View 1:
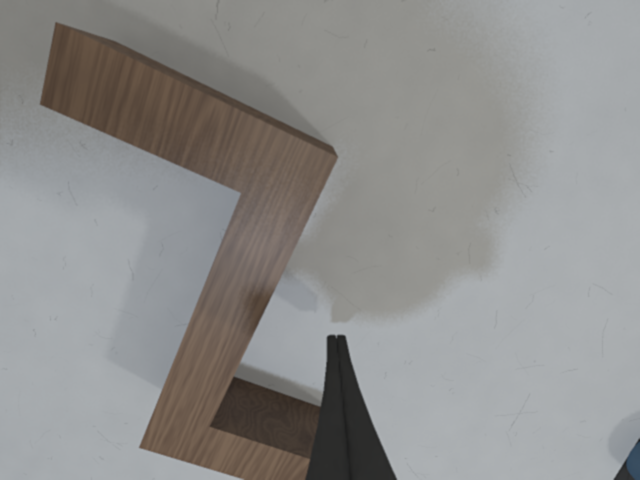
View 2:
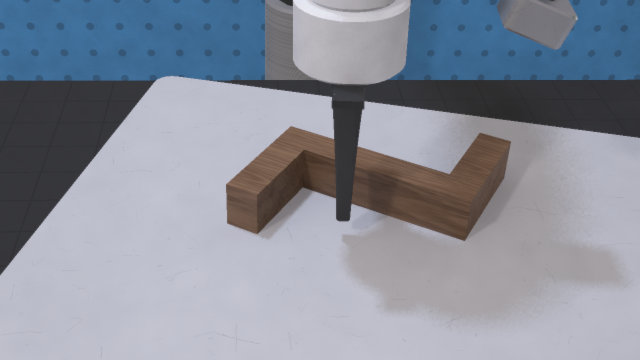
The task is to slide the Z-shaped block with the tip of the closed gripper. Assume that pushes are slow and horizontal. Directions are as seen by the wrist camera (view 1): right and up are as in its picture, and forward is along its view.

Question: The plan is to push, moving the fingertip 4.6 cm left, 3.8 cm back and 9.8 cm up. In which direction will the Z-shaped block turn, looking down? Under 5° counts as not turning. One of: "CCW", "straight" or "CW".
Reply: CCW

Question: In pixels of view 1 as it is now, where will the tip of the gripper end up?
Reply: (215, 99)

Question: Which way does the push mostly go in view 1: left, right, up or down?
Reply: up

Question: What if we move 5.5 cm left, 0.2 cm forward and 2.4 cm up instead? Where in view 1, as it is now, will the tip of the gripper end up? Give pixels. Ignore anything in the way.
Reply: (219, 289)

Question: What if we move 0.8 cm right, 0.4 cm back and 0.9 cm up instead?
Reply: (354, 322)
